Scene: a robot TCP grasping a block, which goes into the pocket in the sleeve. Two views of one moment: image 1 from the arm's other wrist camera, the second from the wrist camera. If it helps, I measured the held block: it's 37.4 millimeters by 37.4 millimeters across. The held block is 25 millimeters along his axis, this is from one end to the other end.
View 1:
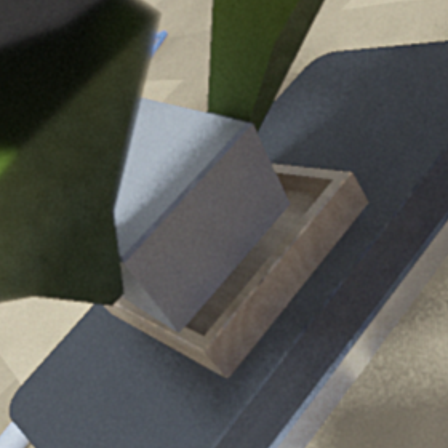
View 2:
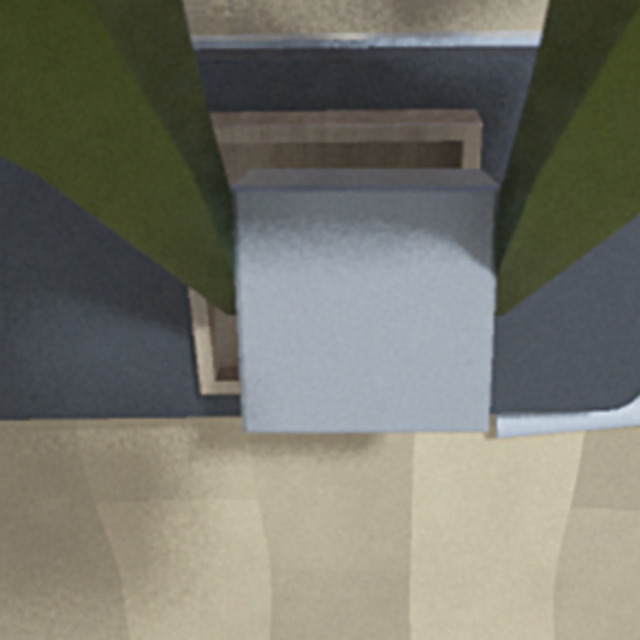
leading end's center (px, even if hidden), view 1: (181, 242)
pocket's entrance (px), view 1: (208, 237)
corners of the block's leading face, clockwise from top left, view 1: (181, 171), (286, 208), (180, 330), (87, 272)
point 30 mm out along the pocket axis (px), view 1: (135, 142)
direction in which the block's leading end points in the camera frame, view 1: [0.44, 0.60, 0.66]
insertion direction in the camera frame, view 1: [0.55, 0.65, 0.52]
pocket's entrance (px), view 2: (330, 269)
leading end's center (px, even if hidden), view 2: (365, 278)
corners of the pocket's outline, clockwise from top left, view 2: (189, 144), (463, 140), (453, 378), (214, 381)
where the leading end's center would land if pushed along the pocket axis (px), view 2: (365, 267)
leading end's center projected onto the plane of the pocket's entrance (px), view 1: (192, 256)
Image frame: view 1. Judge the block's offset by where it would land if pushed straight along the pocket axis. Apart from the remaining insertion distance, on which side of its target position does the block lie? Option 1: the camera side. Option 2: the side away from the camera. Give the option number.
1
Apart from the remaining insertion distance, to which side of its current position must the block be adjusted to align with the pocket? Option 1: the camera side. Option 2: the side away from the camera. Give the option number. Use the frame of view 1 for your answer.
2
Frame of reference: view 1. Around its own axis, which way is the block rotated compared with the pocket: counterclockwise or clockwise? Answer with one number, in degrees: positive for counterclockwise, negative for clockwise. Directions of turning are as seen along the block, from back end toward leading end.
-1
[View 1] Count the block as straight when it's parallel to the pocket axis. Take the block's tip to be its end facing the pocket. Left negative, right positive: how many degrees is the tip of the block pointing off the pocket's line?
-4°
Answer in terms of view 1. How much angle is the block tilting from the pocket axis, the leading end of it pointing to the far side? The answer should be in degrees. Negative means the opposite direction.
10
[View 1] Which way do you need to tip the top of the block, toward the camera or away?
away
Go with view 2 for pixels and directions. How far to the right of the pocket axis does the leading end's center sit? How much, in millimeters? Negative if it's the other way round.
6.1
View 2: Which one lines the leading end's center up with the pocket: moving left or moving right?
left
